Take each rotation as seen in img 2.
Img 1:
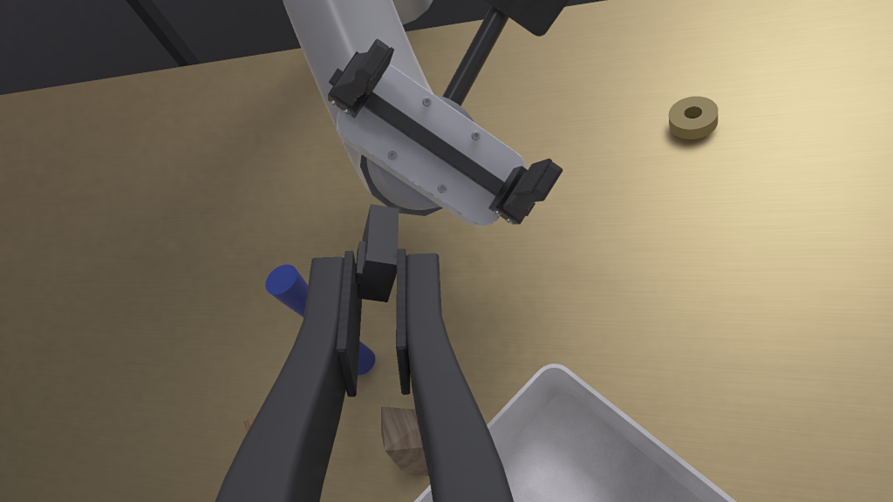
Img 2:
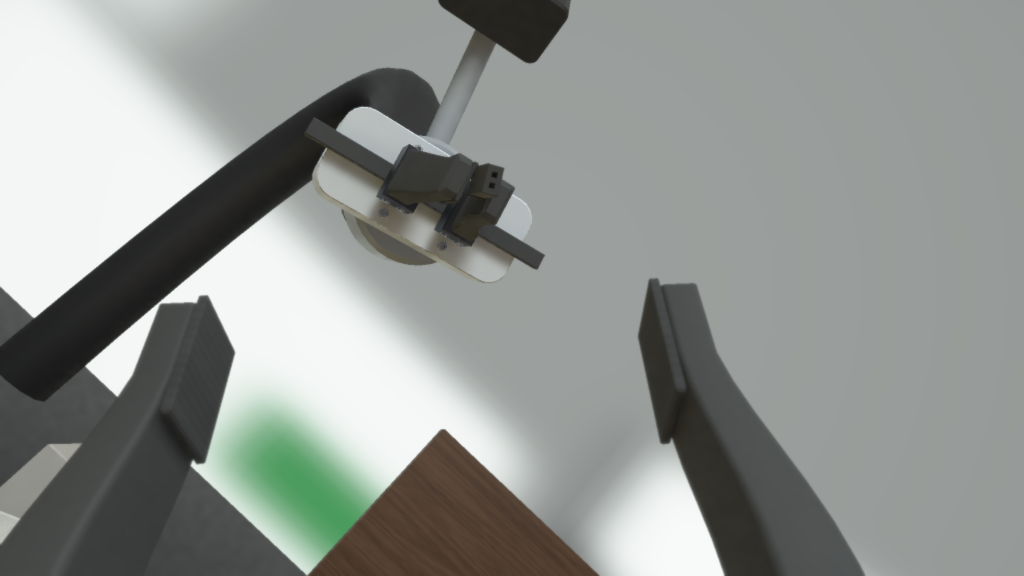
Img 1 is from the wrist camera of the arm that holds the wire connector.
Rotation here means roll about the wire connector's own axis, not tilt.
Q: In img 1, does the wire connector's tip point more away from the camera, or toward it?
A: away
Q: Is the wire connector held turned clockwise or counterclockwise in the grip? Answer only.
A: counterclockwise
